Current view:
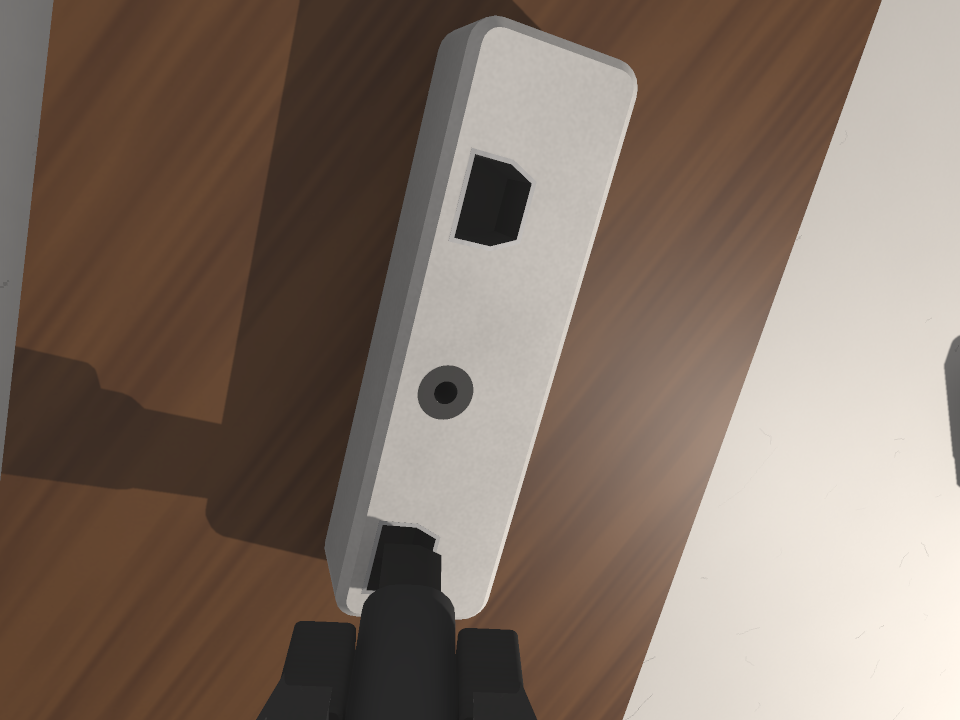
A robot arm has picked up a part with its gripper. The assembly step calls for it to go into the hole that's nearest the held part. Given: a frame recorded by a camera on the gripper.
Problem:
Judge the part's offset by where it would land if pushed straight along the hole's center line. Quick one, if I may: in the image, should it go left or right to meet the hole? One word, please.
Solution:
left

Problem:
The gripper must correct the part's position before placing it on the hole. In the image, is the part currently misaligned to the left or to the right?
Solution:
To the right

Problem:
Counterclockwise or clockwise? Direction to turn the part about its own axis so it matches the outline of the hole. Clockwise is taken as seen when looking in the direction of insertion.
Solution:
clockwise

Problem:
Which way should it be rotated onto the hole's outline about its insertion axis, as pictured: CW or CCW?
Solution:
CW

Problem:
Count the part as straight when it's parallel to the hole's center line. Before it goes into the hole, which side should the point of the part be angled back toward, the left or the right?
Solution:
It should be angled back toward the left.

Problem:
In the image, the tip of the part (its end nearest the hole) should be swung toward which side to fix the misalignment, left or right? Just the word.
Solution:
left

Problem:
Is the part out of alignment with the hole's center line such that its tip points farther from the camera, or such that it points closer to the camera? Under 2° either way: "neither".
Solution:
neither
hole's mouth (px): [402, 559]
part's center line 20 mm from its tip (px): [405, 658]
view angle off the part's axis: 40°
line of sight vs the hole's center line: 35°
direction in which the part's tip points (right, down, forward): [-0.04, -0.41, 0.91]
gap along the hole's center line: 4 mm
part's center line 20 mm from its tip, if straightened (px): [439, 644]
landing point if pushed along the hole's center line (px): [406, 559]
